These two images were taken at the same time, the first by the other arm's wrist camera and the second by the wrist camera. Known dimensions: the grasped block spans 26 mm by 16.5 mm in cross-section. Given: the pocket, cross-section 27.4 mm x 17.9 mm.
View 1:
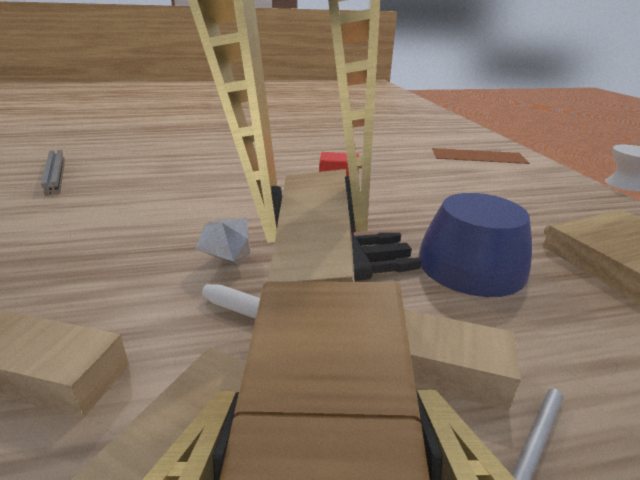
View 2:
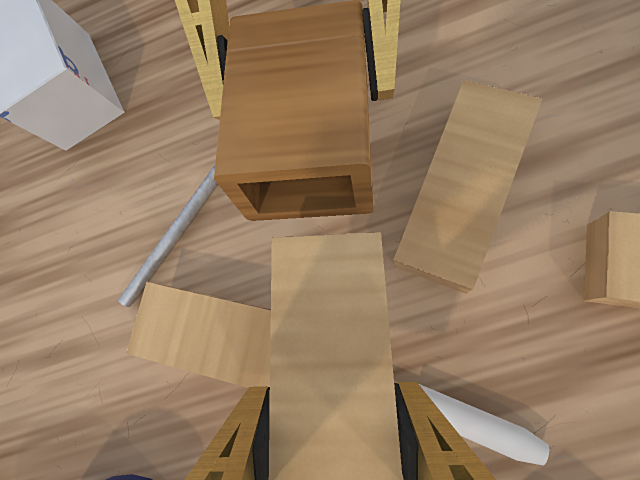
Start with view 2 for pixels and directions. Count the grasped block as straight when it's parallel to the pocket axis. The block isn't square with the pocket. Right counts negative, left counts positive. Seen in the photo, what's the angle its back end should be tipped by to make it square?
2°
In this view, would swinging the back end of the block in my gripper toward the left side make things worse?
No
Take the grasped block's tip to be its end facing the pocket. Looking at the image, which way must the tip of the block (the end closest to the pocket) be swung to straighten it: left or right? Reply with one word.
right
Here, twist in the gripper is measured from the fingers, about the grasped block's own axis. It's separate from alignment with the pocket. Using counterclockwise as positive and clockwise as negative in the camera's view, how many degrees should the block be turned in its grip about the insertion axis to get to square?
-2°
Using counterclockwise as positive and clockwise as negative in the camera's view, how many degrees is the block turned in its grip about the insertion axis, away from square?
+2°
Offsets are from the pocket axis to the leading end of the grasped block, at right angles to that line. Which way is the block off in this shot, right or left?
It's off to the right.
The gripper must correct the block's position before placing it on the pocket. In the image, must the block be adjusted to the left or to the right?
To the left
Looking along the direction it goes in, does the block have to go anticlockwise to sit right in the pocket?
Yes
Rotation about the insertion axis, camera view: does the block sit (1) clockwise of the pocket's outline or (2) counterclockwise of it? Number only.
1
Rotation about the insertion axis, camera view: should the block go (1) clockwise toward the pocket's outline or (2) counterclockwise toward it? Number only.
2
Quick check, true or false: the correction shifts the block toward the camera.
True
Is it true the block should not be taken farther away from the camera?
Yes
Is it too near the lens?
No
